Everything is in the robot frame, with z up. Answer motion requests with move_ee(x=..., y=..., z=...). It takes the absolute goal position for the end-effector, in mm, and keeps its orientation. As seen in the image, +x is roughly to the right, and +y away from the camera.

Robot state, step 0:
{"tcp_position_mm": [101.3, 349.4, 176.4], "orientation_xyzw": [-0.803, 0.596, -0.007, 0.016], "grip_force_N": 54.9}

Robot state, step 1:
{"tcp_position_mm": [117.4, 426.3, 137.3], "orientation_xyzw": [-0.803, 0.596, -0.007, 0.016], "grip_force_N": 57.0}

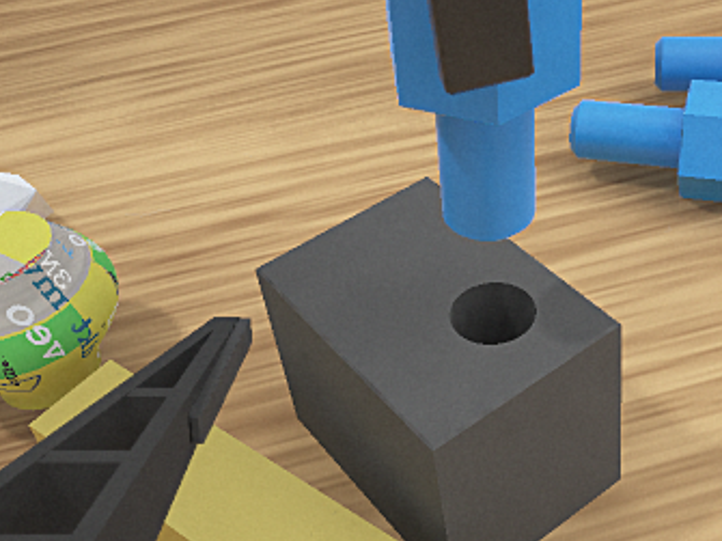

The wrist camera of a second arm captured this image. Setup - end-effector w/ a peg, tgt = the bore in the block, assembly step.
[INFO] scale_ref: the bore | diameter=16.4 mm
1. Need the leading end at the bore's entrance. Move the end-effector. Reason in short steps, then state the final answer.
Now at [117.4, 426.3, 137.3]
Move by [-1.0, -0.3, -22.9]
x: 117.4 - 1.0 = 116.4
y: 426.3 - 0.3 = 426.0
z: 137.3 - 22.9 = 114.4
Answer: move_ee(x=116.4, y=426.0, z=114.4)

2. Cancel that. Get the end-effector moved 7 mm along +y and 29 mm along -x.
move_ee(x=88.4, y=433.3, z=137.3)

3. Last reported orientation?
[-0.803, 0.596, -0.007, 0.016]
